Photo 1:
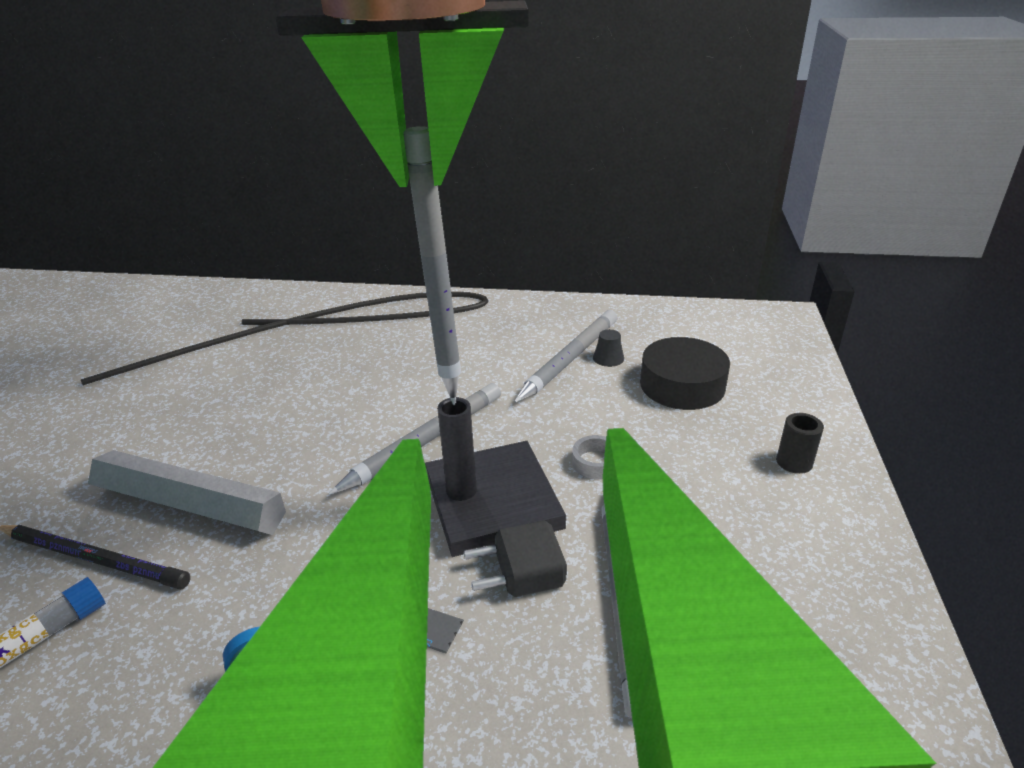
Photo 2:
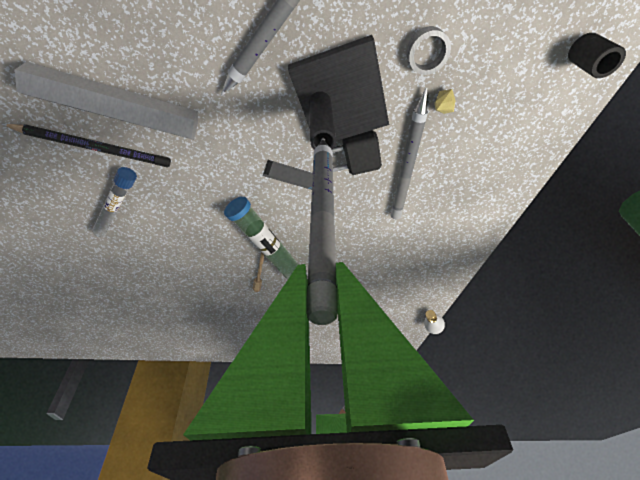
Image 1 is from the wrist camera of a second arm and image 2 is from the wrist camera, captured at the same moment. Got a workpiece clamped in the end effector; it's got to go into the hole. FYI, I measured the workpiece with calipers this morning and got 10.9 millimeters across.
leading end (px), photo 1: x=453, y=403
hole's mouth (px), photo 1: x=453, y=406
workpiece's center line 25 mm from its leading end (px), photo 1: x=447, y=359
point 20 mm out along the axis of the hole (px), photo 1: x=450, y=372
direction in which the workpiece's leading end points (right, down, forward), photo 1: [0.07, 0.85, 0.52]
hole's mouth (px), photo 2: x=323, y=141
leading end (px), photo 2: x=323, y=139
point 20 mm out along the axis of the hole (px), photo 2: x=324, y=160
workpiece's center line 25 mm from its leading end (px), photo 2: x=322, y=160
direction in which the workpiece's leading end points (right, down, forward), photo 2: [0.01, -0.69, 0.72]
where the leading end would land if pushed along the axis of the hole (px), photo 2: x=323, y=138
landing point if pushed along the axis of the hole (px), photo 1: x=454, y=404
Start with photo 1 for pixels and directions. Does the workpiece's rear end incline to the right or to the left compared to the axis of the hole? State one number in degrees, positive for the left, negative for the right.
2
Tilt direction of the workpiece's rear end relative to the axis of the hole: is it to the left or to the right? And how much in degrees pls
2° left
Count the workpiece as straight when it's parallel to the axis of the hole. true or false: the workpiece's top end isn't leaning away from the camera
false
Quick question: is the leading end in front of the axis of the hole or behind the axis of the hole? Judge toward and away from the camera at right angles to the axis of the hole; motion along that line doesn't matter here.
behind
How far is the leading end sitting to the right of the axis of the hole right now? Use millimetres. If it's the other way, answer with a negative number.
0.1
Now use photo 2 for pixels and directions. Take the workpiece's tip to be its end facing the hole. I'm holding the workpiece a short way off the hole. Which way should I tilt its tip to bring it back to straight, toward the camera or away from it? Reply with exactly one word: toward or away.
toward
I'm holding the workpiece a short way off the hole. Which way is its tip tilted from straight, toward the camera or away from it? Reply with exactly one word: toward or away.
away
